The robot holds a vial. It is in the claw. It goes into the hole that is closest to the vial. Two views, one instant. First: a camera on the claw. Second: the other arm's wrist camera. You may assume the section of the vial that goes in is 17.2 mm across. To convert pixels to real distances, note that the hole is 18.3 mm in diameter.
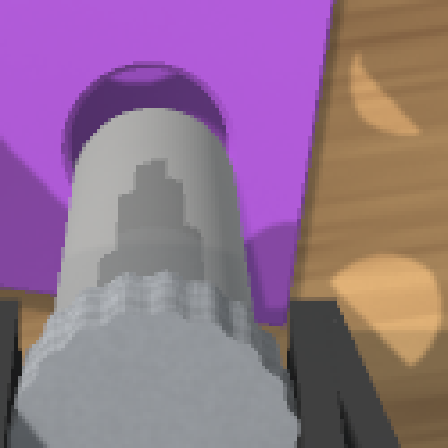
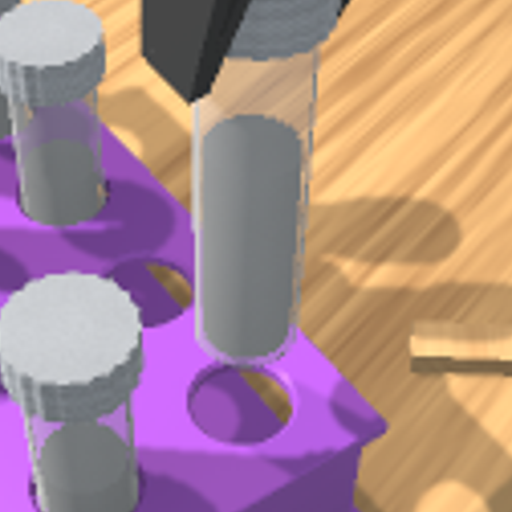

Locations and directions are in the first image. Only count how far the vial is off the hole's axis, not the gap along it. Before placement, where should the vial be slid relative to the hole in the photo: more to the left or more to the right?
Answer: It should be slid more to the left.

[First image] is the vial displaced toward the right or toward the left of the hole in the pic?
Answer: toward the right
